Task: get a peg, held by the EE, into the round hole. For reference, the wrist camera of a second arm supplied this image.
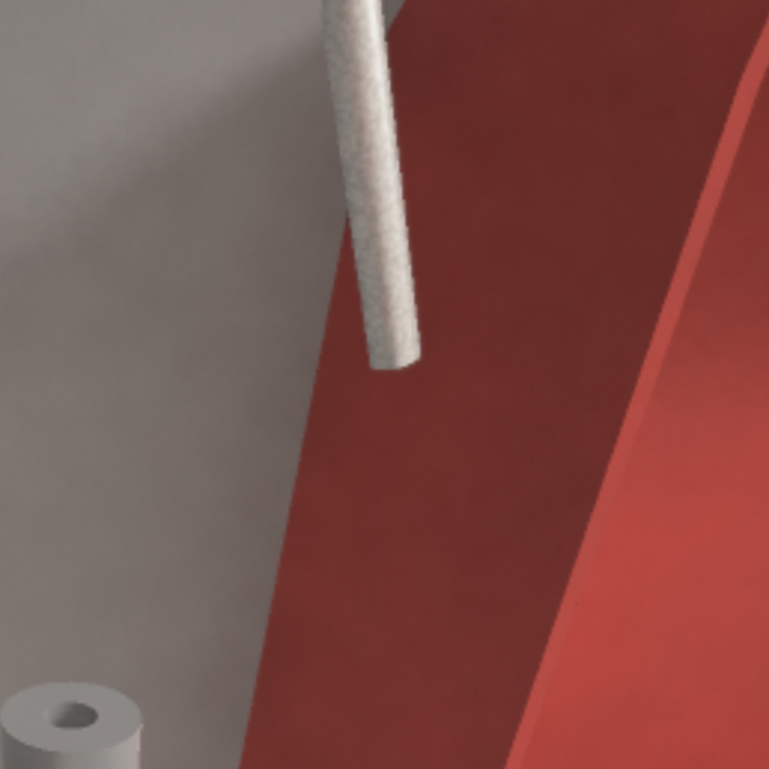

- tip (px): (395, 359)
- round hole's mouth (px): (70, 715)
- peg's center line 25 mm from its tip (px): (353, 30)
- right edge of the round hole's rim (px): (97, 717)
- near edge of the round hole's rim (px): (66, 728)
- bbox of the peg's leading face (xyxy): [370, 348, 420, 370]
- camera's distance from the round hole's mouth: 10.4 cm
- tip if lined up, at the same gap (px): (78, 381)
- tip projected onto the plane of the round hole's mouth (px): (340, 668)
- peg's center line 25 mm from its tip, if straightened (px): (456, 11)
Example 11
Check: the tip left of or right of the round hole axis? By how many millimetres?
right, 26.0 mm
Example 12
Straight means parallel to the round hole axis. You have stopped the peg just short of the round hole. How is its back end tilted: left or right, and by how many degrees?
Left, 18°
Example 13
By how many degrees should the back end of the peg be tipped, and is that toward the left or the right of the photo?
18°, toward the right.
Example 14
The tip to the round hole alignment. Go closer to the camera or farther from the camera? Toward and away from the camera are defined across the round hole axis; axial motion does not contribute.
closer
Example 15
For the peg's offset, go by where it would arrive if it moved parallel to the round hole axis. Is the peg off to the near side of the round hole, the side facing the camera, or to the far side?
far
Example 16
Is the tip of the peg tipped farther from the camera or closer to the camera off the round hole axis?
farther
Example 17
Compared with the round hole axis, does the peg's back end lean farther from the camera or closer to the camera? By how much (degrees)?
closer, 8°
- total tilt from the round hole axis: 19°
